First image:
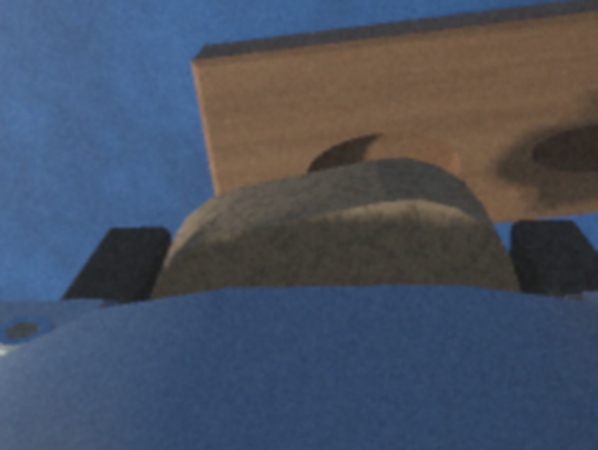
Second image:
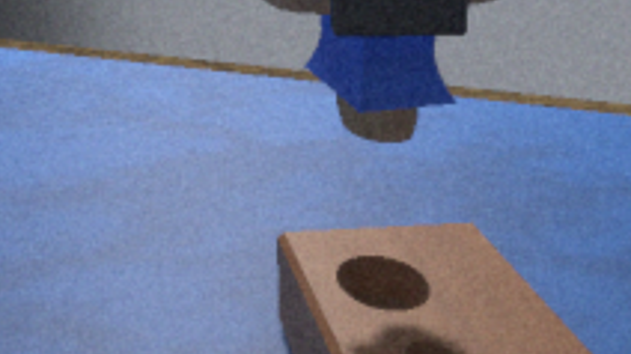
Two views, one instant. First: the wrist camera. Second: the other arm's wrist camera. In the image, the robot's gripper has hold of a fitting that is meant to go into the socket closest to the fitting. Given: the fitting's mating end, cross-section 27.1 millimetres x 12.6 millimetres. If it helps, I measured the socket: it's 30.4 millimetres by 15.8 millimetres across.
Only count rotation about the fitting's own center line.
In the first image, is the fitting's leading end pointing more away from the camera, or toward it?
away
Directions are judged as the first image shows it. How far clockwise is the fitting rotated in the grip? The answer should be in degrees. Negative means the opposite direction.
-11
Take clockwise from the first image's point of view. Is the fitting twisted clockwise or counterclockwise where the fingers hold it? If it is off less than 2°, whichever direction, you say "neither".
counterclockwise
